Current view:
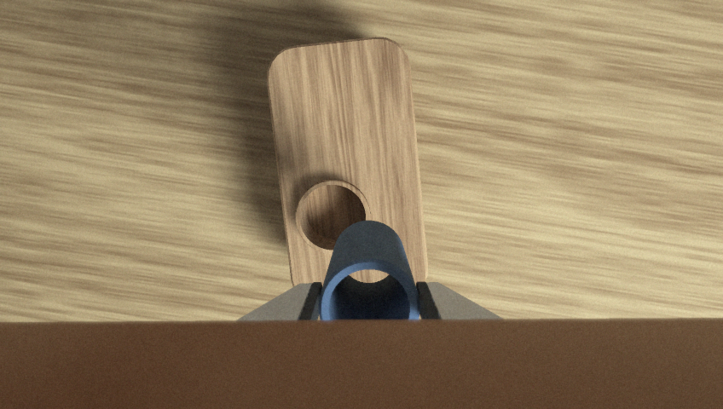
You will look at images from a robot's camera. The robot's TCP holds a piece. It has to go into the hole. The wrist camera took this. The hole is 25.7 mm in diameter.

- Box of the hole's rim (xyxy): [299, 184, 365, 250]
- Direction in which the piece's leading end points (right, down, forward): [0.01, -0.13, 0.99]
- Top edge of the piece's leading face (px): [368, 220]
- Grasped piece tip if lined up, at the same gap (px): [325, 235]
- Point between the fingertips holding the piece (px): [369, 291]
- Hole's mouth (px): [332, 217]
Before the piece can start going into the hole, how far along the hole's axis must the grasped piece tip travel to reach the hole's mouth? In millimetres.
Hard to tell when looking along the axis: roughly 29 to 51 mm. A look from the side would help.
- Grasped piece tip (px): [368, 255]
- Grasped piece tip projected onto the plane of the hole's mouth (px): [368, 234]
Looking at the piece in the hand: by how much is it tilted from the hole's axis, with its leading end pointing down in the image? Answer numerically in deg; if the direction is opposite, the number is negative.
0
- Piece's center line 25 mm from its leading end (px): [369, 275]
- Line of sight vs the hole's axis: 10°
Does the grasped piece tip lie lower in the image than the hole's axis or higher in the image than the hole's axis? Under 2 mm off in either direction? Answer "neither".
Lower
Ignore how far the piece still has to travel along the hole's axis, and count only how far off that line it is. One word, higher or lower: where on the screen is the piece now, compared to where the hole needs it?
lower
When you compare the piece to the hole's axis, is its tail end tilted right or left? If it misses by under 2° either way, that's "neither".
neither
